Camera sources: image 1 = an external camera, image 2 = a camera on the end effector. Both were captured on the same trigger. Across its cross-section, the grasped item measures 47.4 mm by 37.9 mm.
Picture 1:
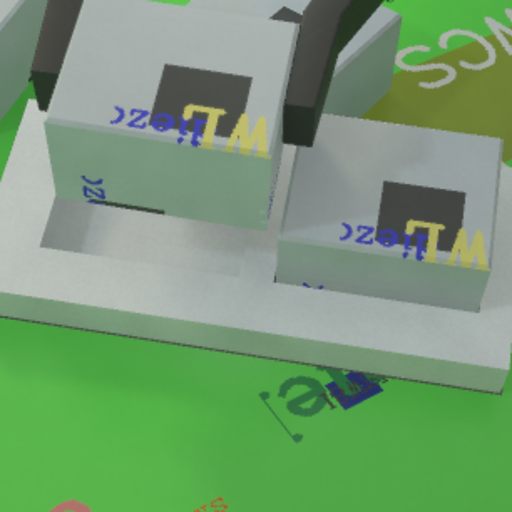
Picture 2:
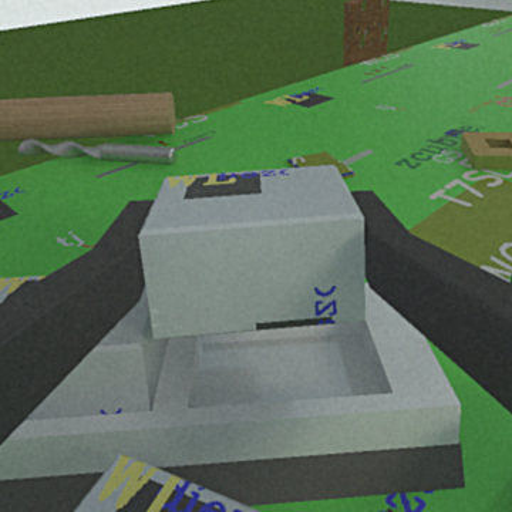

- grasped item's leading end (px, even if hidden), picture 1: (177, 151)
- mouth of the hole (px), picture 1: (155, 197)
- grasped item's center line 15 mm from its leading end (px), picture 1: (176, 106)
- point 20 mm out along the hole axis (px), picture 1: (150, 143)
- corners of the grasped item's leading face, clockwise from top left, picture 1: (98, 77), (288, 107), (262, 229), (61, 197)
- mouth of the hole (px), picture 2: (285, 350)
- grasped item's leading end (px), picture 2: (258, 290)
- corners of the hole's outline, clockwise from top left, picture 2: (200, 317), (360, 306), (393, 393), (187, 408)
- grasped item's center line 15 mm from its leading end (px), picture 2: (254, 236)
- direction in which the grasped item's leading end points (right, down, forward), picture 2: [0.06, 0.95, 0.30]
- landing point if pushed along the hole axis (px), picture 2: (262, 352)
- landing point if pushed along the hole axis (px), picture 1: (180, 201)
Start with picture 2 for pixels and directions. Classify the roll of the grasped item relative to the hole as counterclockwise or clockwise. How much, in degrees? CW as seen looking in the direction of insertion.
0°
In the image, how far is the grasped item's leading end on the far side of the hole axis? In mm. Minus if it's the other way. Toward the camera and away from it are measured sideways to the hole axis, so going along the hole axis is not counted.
-0.1
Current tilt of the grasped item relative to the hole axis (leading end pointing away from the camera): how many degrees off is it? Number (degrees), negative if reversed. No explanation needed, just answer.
0
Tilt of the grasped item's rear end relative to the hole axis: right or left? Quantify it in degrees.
1° left
